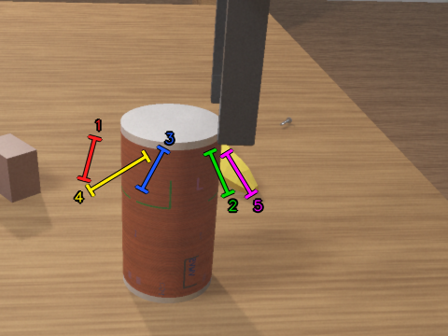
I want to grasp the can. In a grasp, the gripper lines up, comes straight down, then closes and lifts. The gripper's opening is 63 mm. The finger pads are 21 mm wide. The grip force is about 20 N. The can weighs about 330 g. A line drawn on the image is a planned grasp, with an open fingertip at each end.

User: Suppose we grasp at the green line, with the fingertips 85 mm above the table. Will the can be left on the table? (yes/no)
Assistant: yes
